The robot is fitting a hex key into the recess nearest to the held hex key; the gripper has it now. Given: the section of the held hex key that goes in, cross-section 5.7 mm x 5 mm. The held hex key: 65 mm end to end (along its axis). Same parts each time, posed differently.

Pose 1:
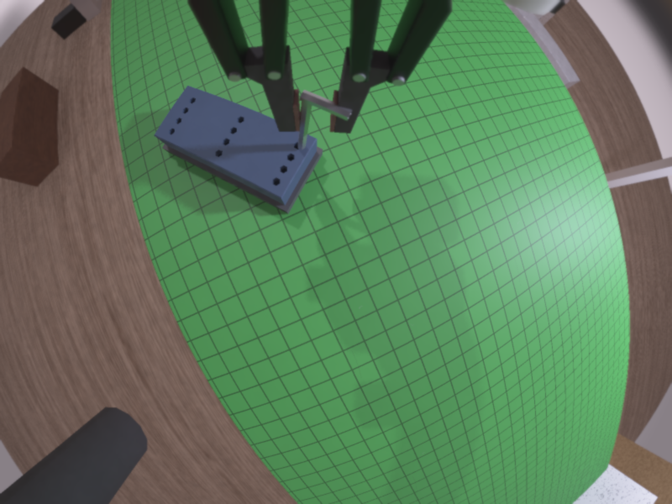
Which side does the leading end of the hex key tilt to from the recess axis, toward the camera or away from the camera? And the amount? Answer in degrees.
0°

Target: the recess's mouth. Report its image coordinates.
(297, 145)

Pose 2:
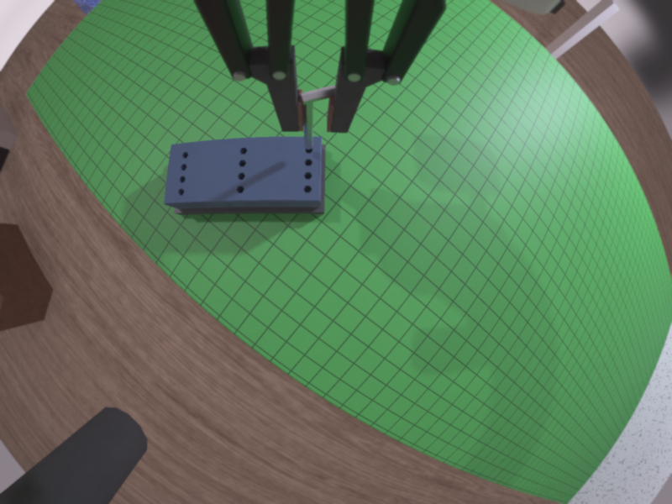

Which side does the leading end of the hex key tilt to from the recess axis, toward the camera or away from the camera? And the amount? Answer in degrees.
0°

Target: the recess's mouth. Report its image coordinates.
(308, 149)

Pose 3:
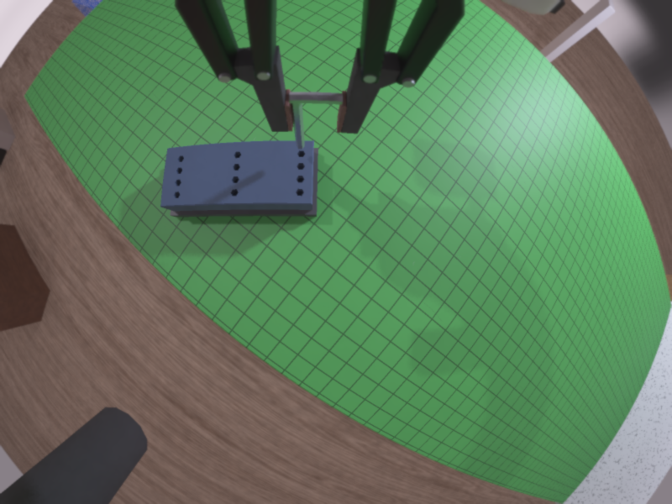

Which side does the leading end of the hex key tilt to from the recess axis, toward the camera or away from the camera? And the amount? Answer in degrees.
0°

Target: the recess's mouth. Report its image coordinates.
(301, 153)

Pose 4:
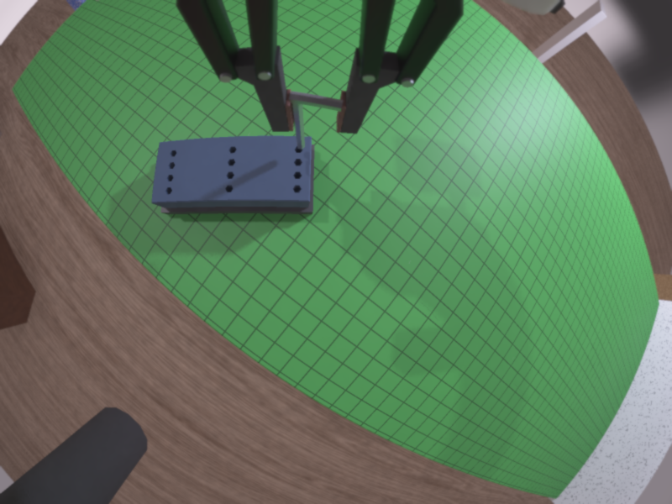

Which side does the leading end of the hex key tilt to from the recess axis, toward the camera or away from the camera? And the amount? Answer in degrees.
0°

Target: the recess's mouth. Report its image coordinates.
(298, 149)

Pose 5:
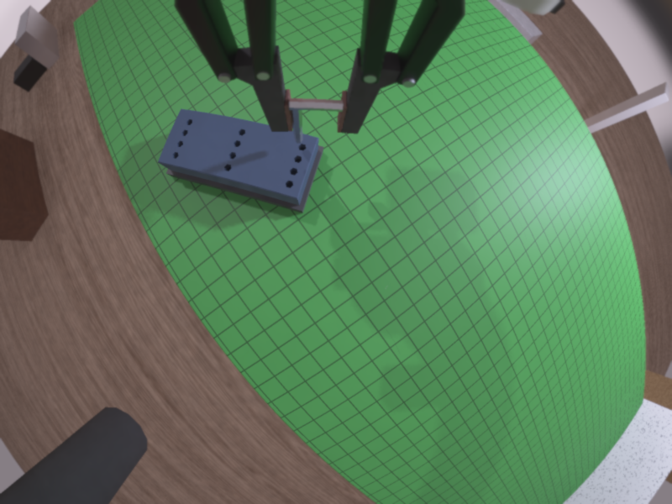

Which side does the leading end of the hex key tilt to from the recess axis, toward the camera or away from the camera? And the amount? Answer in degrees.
8° away

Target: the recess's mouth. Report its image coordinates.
(302, 147)

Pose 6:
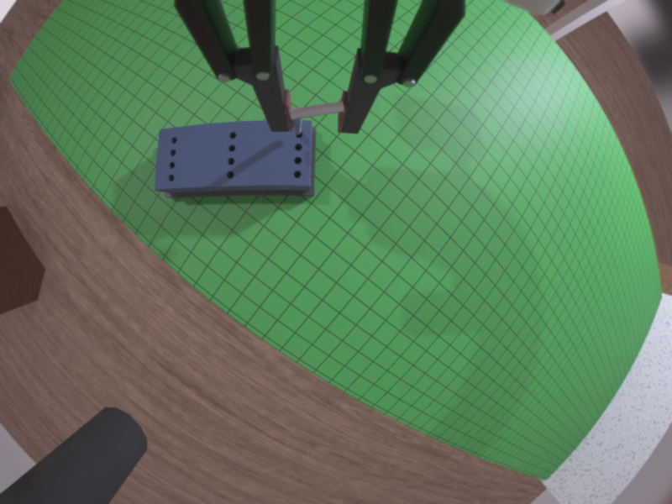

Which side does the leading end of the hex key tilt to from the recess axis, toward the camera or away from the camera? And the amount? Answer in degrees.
10° away

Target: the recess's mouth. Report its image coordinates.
(299, 134)

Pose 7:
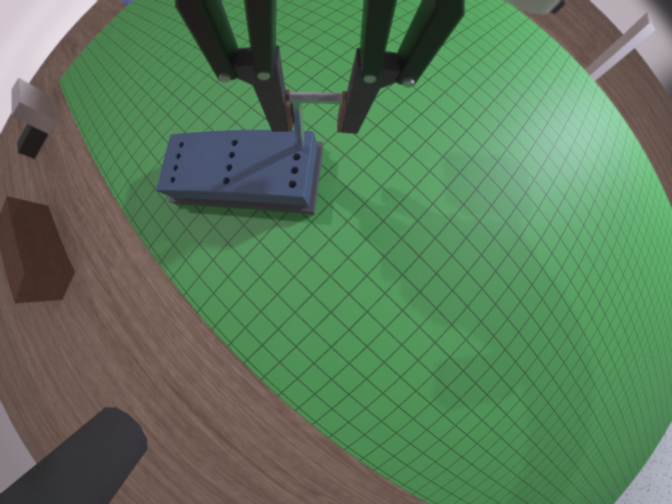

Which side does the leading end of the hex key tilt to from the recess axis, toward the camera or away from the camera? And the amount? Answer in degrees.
5° away

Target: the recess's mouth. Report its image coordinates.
(298, 144)
